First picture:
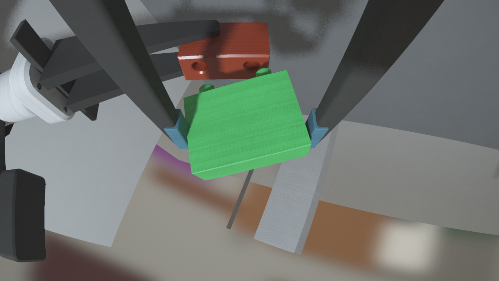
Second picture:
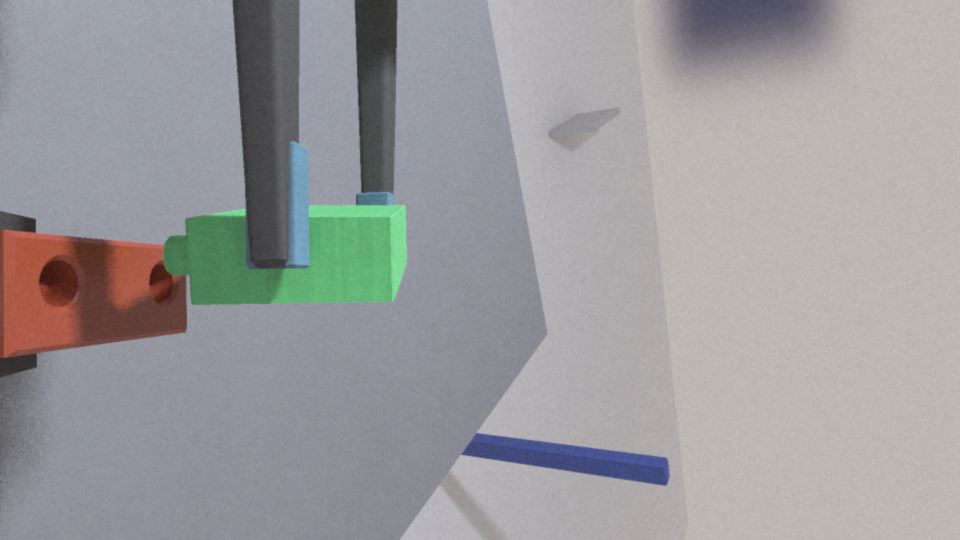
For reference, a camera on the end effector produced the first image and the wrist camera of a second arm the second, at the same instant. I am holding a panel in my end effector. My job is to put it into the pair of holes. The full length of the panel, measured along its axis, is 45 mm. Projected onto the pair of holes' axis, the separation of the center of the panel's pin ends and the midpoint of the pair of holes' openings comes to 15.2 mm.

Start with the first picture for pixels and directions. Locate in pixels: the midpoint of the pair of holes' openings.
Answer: [225, 67]
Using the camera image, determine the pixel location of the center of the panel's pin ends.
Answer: [234, 79]
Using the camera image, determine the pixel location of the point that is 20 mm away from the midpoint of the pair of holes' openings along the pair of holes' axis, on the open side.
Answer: [223, 95]
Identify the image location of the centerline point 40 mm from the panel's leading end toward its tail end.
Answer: [250, 153]
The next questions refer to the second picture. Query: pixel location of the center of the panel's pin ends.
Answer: [199, 247]
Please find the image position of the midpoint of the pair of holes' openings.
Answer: [119, 283]
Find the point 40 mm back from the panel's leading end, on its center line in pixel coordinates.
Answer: [377, 245]
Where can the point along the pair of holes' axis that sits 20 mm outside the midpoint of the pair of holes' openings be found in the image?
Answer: [204, 281]
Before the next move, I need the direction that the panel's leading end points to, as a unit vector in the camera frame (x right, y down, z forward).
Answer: [-1.00, 0.01, -0.07]
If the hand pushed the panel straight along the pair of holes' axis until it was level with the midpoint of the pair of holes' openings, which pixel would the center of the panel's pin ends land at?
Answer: [138, 249]
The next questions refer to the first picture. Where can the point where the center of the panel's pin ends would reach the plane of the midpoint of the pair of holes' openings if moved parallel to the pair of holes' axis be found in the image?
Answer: [235, 57]
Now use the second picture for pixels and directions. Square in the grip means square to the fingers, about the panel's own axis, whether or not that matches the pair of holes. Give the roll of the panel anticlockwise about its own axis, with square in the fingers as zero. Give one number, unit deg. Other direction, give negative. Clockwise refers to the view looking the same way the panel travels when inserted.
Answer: 10
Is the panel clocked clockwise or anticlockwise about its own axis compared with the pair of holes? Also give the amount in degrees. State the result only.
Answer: Anticlockwise, 10°
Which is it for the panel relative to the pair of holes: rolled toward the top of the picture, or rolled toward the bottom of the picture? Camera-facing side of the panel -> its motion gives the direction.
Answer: Down
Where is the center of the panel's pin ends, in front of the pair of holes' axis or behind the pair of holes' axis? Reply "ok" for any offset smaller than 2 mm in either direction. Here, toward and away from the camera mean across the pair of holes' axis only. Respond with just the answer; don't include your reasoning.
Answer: Behind
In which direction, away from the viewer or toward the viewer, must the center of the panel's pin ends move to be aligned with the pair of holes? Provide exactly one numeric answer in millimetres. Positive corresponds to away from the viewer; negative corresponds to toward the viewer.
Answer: -6.4
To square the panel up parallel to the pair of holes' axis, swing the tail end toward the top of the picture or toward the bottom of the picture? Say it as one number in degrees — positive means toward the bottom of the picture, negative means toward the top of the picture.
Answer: -1
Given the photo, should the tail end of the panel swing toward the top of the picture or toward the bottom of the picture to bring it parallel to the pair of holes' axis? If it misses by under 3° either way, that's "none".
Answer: none
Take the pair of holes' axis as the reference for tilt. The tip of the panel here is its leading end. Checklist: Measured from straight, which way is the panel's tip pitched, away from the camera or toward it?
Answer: The tip is pitched 11° toward the camera.
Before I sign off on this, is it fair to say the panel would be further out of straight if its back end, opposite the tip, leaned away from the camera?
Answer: Yes
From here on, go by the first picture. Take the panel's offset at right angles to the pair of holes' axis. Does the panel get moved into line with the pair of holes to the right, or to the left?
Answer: left
